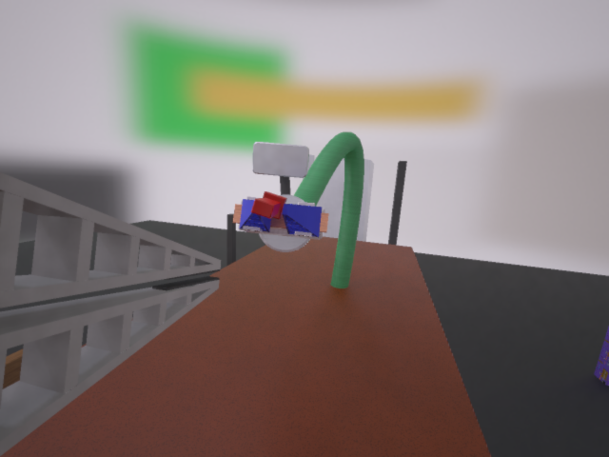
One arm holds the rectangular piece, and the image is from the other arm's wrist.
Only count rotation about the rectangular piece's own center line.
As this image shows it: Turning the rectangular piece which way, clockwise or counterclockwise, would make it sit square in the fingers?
Counterclockwise
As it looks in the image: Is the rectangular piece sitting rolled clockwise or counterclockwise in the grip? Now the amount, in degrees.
Clockwise, 12°
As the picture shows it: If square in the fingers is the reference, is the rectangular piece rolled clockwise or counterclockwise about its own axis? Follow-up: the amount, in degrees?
Clockwise, 12°
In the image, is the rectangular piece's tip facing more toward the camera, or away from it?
Toward
